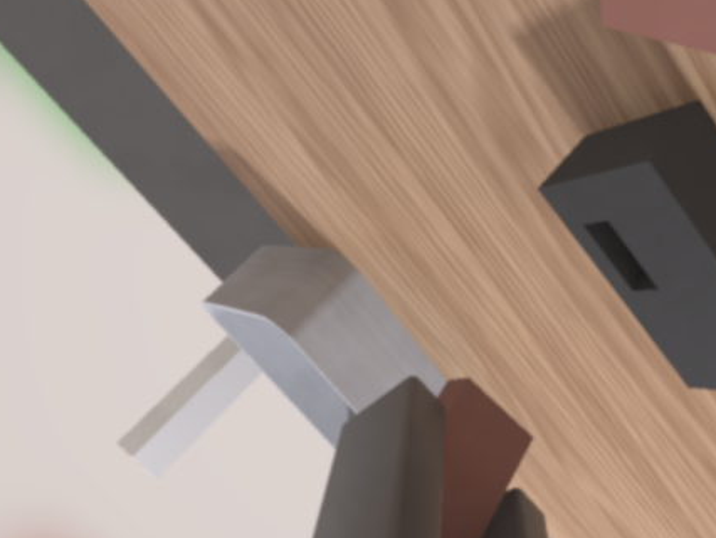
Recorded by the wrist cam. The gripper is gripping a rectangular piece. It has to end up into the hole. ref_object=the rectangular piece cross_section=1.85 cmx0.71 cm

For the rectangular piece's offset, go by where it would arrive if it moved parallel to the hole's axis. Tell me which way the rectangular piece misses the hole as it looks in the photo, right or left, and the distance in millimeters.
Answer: Left, 1.5 millimeters
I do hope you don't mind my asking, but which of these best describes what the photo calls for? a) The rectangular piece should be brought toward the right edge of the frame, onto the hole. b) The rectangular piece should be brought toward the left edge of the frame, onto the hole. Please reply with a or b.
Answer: a
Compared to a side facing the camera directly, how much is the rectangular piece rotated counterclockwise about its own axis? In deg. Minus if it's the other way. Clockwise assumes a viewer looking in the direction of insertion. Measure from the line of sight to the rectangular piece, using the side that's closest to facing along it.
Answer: -29
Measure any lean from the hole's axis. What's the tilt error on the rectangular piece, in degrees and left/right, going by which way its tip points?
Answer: 8° left
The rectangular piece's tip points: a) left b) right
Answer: a
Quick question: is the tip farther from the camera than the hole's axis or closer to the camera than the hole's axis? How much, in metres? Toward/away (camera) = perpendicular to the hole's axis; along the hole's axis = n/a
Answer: 0.0008 m closer
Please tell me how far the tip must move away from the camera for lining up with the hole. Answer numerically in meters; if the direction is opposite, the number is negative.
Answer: 0.0008
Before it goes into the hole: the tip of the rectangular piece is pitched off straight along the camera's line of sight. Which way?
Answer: Away from the lens
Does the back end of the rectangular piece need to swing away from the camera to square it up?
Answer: Yes
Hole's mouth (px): [620, 257]
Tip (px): [490, 408]
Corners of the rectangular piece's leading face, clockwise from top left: [447, 379], [468, 377], [533, 437], [511, 438]
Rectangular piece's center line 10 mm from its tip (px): [465, 452]
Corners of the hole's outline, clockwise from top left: [582, 224], [607, 220], [658, 289], [632, 290]
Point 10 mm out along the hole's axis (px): [595, 289]
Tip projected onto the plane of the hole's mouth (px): [616, 251]
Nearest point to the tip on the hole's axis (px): [496, 414]
